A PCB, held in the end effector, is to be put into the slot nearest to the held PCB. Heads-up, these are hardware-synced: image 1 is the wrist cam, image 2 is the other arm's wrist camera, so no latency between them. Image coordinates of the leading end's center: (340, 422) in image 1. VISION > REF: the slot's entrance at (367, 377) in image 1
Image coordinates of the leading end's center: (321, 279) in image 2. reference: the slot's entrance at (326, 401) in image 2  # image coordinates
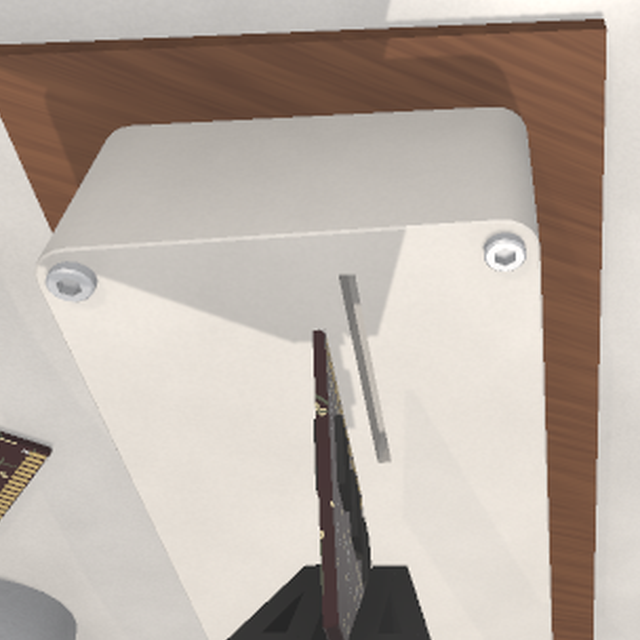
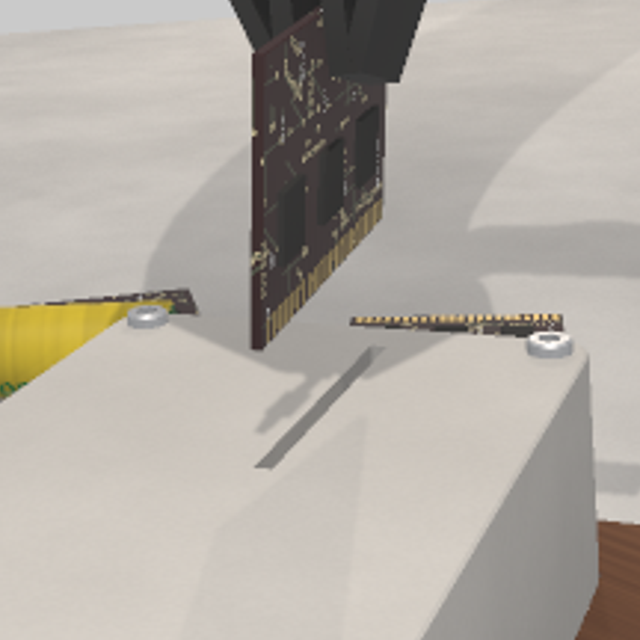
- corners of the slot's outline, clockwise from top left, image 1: (338, 275), (354, 274), (391, 461), (377, 463)
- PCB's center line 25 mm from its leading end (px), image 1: (349, 583)
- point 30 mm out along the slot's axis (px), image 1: (350, 535)
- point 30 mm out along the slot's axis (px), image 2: (312, 183)
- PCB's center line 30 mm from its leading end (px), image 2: (326, 72)
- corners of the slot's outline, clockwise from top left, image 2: (370, 345), (387, 346), (272, 469), (253, 467)
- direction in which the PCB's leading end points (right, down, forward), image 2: [0.00, 0.96, 0.27]
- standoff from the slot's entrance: 1.48 cm
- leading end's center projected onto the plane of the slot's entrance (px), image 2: (328, 383)
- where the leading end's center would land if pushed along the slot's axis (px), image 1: (349, 350)
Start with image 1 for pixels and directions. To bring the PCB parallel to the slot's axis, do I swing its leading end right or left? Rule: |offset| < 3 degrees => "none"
right
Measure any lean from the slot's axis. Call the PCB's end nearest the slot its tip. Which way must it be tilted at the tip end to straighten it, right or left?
right
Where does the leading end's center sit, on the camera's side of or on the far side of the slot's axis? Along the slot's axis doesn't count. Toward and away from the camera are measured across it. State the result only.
camera's side
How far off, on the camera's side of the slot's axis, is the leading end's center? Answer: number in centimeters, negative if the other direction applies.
+0.60
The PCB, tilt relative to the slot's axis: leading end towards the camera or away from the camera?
towards
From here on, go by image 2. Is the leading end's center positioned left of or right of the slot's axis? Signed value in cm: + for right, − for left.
+0.05
